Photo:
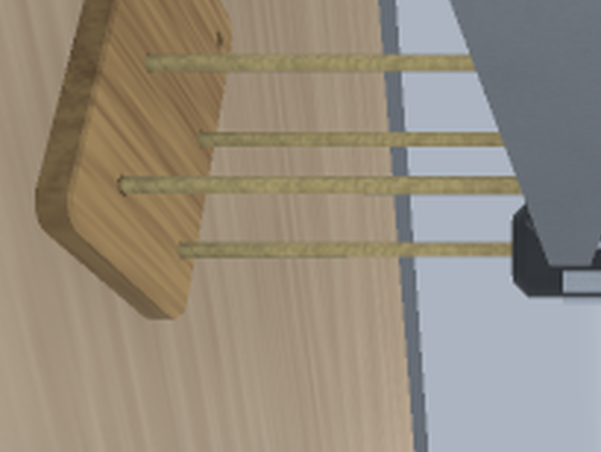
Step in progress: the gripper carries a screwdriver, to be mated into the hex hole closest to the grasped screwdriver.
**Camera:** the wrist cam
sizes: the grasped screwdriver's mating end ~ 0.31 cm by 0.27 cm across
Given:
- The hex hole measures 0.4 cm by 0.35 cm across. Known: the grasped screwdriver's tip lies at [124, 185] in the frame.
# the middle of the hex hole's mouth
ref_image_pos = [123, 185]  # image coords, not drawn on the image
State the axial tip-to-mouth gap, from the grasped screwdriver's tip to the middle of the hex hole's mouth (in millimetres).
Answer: 0.2
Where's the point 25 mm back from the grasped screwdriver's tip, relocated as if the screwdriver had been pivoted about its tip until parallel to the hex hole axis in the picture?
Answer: [267, 185]
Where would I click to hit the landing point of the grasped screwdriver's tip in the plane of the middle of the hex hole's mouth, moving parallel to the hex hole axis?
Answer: [123, 185]
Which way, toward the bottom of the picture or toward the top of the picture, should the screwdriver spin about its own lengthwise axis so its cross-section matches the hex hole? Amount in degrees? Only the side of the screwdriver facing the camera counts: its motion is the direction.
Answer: Can't tell exactly from this view: probably between 61° up and 15° down. A closer look or another angle would help.
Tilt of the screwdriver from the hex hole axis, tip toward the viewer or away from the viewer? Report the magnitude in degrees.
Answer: 0°
